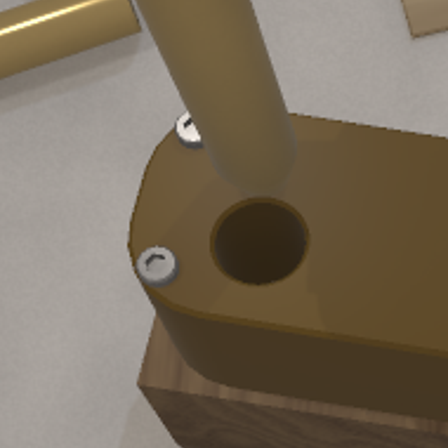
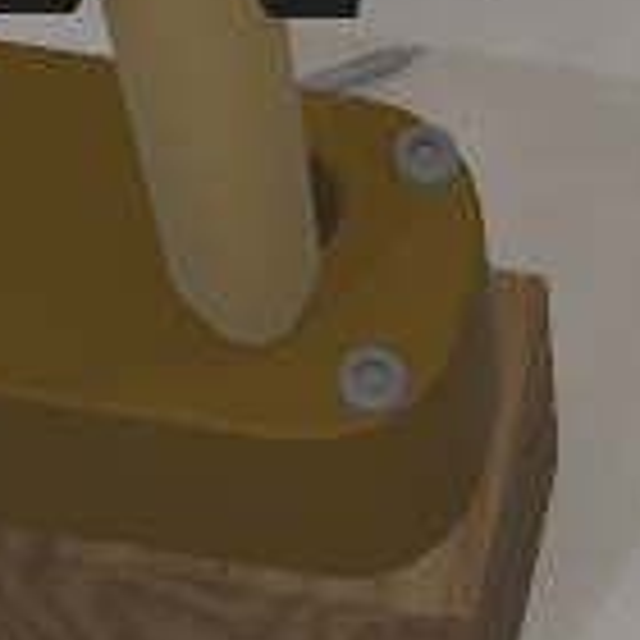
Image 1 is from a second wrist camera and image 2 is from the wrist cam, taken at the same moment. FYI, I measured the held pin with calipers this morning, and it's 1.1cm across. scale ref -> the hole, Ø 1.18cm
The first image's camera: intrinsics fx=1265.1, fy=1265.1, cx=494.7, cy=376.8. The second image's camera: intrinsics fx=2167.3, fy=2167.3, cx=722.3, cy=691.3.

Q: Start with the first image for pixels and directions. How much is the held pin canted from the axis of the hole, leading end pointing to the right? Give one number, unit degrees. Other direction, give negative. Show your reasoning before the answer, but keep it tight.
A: Leading end at (264, 174)
30 mm back along its center line: (211, 42)
If it were straight, that would be at (227, 39)
The difference has a component of 16.7 px to the left
At about 9.28 px/mm, that's 16.7 / 9.28 = 1.8 mm
Its back end leans asin(1.8 / 30) = 3° that way, so its leading end points to the right
So: 3
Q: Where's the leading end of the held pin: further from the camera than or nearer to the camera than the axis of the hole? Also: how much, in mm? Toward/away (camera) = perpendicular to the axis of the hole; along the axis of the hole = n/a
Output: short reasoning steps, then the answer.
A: The first image: leading end at (264, 174), hole at (259, 241)
The second image: leading end at (254, 306), hole at (264, 202)
Let g be the gap along the axis, d the offset away from the first image's camera, and s the offset to the right in the first image
s ≈ 2.9 mm
In the first image it looks 8.2 mm out along the axis: 0.46 g + 0.89 d - 0.02 s = 8.2
In the second image it looks -7.3 mm out along the axis: 0.56 g - 0.83 d = -7.3
Solving: g = 0.4 mm, d = 9.1 mm
So: 9.1 mm further
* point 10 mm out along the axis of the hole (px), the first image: (248, 204)
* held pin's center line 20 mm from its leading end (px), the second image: (223, 153)
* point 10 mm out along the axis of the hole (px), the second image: (242, 127)
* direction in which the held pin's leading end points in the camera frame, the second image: [-0.10, 0.36, 0.93]
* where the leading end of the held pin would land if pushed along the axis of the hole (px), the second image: (254, 309)
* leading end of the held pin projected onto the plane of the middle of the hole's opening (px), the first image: (264, 175)
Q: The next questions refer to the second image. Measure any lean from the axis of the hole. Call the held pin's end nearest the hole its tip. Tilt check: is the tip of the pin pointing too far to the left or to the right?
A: left
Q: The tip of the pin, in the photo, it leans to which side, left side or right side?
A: left
